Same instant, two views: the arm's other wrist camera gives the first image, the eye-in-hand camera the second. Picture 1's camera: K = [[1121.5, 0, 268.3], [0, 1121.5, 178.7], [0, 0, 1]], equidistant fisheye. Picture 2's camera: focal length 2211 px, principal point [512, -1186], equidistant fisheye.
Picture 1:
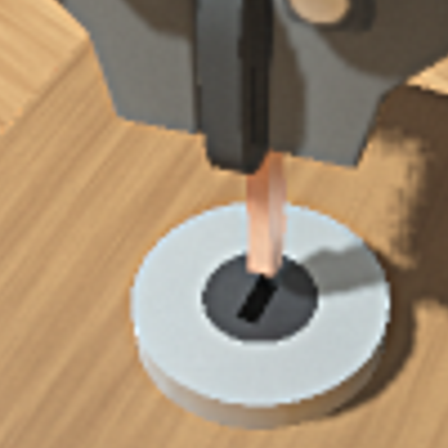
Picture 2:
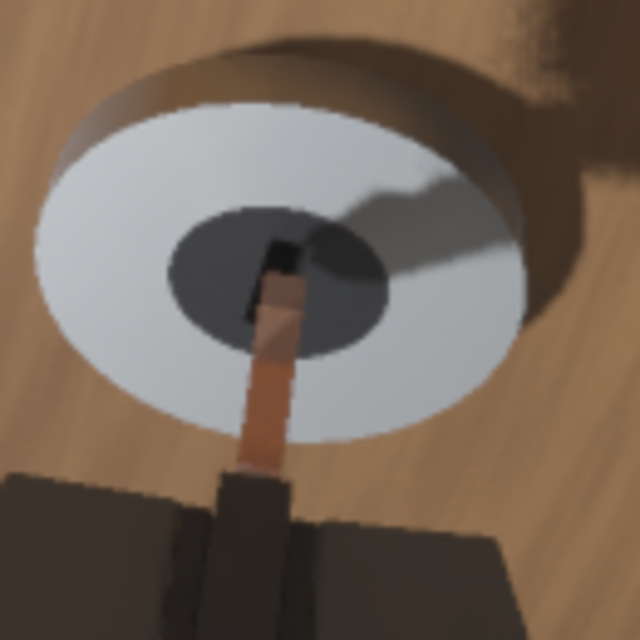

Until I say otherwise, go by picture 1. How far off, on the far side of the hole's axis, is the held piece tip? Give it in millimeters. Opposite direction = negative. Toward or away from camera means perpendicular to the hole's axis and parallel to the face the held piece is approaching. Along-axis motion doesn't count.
2.4
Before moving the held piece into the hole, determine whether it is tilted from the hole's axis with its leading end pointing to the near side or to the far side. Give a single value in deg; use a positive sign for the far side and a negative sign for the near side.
0.0
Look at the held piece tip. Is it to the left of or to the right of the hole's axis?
right
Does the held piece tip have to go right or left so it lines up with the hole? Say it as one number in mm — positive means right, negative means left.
-1.2
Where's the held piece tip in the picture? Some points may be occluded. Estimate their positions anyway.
[269, 264]
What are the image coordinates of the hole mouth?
[260, 296]
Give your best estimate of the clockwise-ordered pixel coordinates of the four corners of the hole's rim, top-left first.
[263, 268], [284, 276], [256, 325], [234, 317]
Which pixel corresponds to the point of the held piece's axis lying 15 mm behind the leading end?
[269, 174]
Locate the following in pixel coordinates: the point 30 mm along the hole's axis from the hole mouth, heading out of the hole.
[256, 107]
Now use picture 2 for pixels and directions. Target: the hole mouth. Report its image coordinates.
[278, 284]
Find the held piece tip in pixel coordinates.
[284, 288]
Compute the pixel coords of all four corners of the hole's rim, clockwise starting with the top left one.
[270, 236], [314, 246], [286, 331], [243, 321]
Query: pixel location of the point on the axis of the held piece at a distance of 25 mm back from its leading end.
[242, 588]
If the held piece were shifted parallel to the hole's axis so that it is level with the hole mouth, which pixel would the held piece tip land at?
[288, 256]
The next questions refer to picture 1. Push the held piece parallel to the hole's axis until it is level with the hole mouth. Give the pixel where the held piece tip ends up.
[269, 280]
